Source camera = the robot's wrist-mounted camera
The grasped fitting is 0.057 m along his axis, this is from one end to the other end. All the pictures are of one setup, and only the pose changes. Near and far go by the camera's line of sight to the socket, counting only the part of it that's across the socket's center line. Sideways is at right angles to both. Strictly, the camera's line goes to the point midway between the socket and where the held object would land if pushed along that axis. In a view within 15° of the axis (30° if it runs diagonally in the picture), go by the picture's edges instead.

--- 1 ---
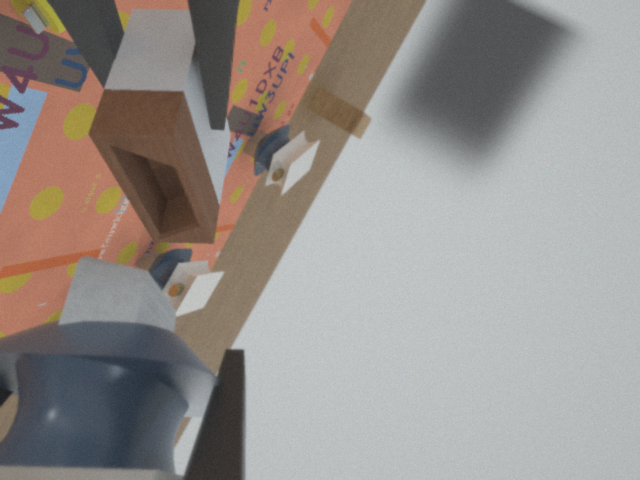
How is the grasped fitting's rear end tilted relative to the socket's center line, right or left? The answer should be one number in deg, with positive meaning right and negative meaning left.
0
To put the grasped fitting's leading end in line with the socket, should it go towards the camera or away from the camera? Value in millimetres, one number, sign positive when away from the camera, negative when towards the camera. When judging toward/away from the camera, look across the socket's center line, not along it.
0.0
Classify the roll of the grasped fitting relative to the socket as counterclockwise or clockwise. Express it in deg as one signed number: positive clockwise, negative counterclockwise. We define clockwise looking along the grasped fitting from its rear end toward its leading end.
0
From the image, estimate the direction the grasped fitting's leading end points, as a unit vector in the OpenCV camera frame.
[0.02, -0.87, 0.49]

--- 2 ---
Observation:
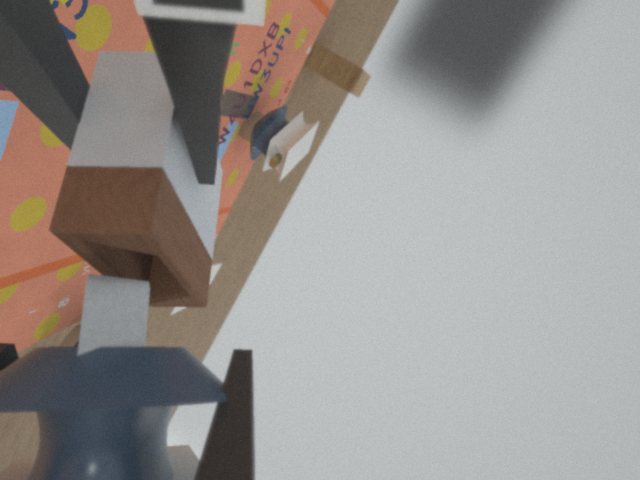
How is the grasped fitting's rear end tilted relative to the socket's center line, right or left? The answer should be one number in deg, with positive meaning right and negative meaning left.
+5
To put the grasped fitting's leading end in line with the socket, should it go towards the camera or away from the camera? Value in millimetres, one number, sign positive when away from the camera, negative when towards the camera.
-1.8
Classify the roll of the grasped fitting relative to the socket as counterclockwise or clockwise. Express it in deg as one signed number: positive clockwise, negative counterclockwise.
+21
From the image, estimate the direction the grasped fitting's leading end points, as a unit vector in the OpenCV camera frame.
[-0.01, -0.97, 0.25]

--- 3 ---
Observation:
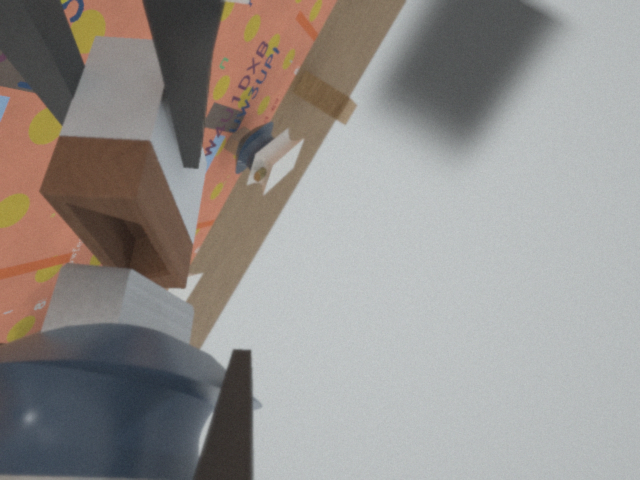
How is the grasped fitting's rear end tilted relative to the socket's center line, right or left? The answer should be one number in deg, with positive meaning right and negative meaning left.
0
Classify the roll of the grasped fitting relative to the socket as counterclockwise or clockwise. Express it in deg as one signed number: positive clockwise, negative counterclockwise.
-22
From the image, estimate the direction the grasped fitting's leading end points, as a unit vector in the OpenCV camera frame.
[0.03, -0.89, 0.46]
